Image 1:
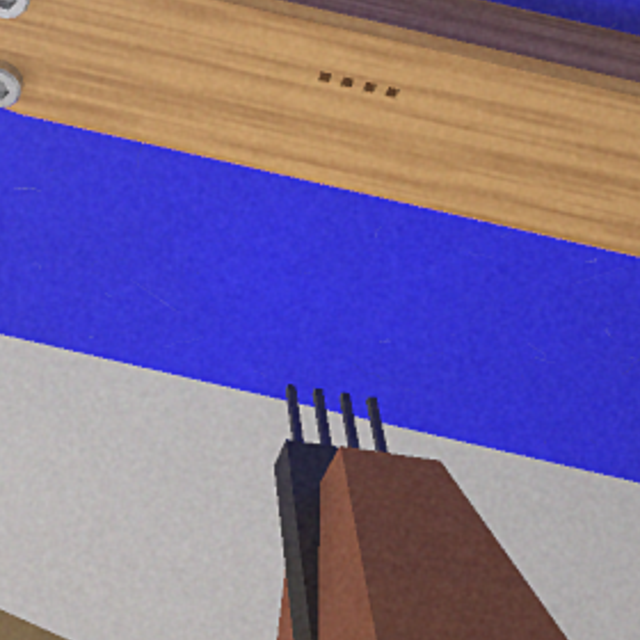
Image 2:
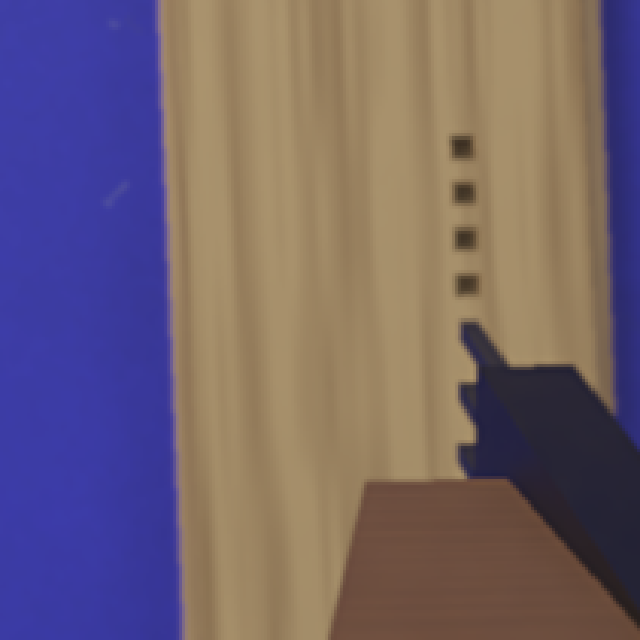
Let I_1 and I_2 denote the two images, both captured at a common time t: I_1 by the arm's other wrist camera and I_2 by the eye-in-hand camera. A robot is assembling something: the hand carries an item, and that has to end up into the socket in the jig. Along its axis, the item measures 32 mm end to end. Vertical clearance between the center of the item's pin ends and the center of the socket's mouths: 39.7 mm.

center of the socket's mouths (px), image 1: [358, 85]
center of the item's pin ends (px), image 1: [330, 393]
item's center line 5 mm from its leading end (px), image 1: [338, 435]
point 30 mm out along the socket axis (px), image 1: [347, 287]
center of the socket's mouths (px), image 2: [465, 217]
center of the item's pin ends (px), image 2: [466, 421]
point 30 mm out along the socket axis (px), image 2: [534, 356]
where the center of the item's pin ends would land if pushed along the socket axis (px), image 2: [394, 219]
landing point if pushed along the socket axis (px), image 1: [348, 111]
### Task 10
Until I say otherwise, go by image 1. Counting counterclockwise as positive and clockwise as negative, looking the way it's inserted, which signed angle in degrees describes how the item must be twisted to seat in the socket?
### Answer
2°
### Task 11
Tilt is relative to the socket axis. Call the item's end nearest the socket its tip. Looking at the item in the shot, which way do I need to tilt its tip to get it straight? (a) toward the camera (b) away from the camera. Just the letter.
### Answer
a
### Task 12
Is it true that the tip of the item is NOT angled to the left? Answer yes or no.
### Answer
no
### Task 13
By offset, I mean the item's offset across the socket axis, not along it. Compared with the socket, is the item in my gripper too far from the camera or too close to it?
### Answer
It's too far from the camera.
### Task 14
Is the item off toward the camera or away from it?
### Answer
away
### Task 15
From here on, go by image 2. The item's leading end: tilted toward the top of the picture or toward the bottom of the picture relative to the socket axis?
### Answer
up
